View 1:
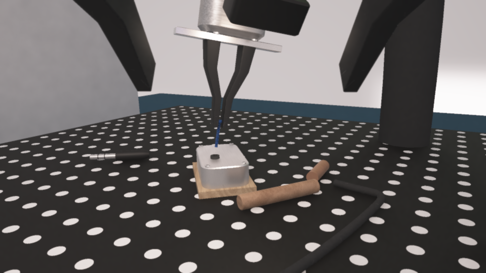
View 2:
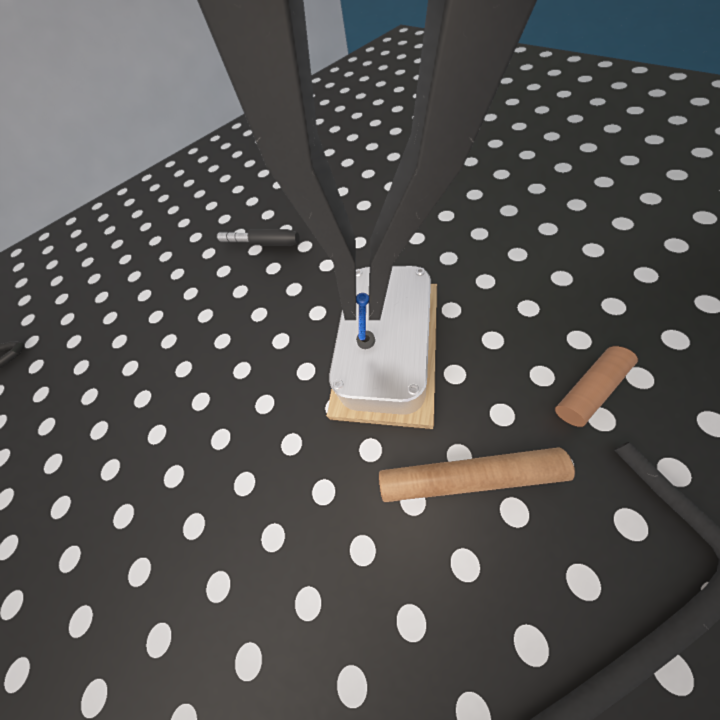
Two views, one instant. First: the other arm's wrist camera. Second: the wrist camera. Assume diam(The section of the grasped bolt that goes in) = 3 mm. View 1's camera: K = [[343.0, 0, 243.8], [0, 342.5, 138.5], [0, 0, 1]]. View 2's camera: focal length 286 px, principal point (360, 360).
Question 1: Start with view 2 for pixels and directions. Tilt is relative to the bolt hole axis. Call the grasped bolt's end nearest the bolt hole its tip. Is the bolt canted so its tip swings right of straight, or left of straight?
Left
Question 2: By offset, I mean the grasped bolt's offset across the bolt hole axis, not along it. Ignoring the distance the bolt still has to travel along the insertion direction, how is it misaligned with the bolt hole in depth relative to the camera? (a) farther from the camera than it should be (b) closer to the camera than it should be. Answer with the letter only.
b
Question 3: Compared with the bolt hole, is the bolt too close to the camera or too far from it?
Too close
